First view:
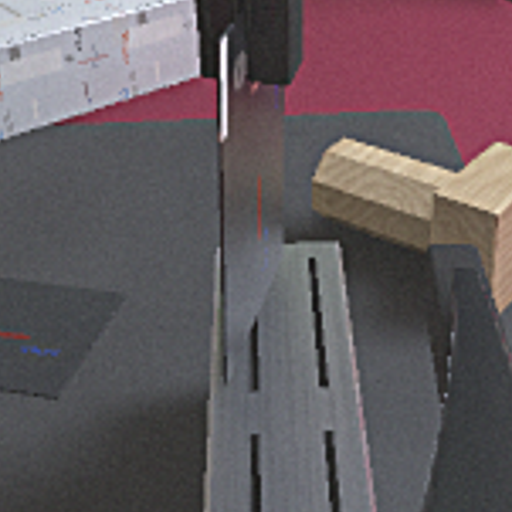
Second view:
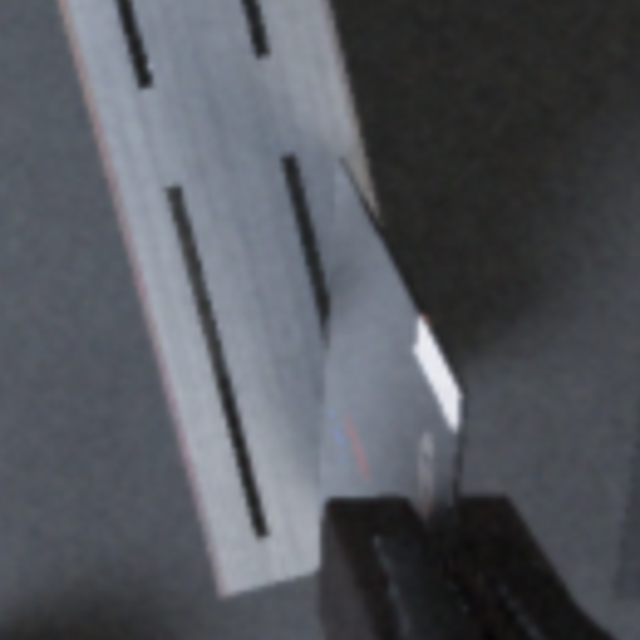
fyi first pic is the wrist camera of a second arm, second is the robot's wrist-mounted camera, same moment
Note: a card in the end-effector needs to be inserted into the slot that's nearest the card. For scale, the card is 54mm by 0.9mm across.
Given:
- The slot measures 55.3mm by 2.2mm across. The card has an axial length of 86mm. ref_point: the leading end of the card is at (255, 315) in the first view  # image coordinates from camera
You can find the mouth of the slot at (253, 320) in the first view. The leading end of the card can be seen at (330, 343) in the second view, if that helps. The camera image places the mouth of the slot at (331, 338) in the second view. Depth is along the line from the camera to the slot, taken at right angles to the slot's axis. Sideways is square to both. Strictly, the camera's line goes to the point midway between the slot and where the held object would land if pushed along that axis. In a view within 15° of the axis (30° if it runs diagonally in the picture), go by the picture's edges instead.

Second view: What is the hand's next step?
Turn the card 15° anticlockwise, as seen from its rear end. Then guide it straight in.
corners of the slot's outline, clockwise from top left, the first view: (249, 260), (257, 260), (259, 391), (249, 391)
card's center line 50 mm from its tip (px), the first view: (254, 141)
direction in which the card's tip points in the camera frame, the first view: [-0.04, 0.89, 0.46]
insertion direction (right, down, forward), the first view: [0.00, 0.89, 0.45]
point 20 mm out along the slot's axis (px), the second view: (356, 392)
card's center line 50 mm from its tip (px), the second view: (385, 494)
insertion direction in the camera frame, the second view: [-0.02, -0.34, 0.94]
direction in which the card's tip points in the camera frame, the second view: [0.01, -0.33, 0.94]
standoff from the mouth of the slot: 1 mm
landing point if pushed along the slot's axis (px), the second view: (328, 339)
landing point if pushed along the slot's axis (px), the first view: (255, 320)
